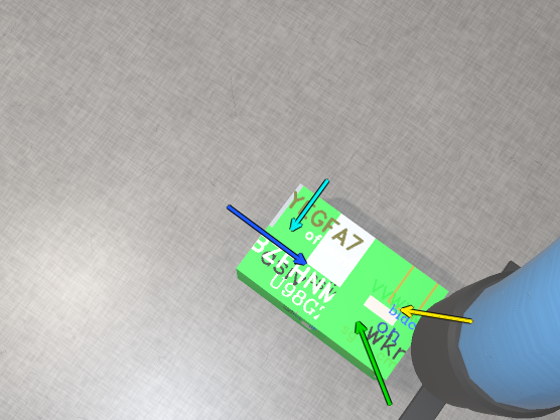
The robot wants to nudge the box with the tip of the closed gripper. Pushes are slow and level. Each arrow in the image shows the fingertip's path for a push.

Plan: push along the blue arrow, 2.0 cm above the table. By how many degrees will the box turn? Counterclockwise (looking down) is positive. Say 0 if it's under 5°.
0

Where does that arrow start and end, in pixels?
From [228, 207] to [304, 262]
